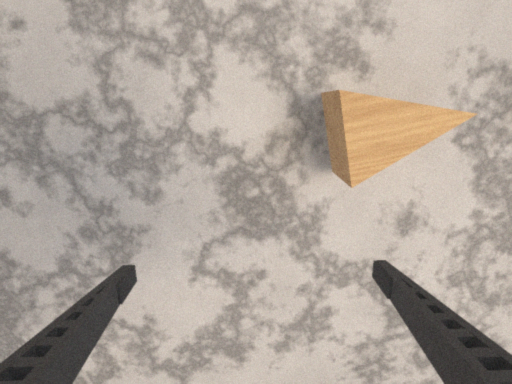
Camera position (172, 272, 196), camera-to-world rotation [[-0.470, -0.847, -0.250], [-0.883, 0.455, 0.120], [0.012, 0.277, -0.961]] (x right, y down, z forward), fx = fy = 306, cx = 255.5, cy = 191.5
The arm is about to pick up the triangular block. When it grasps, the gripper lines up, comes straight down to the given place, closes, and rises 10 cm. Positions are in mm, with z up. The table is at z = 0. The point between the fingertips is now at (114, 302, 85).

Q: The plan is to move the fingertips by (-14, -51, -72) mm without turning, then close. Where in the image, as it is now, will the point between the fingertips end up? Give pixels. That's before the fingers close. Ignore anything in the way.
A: (335, 192)

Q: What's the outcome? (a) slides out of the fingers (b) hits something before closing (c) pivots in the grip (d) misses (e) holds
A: d
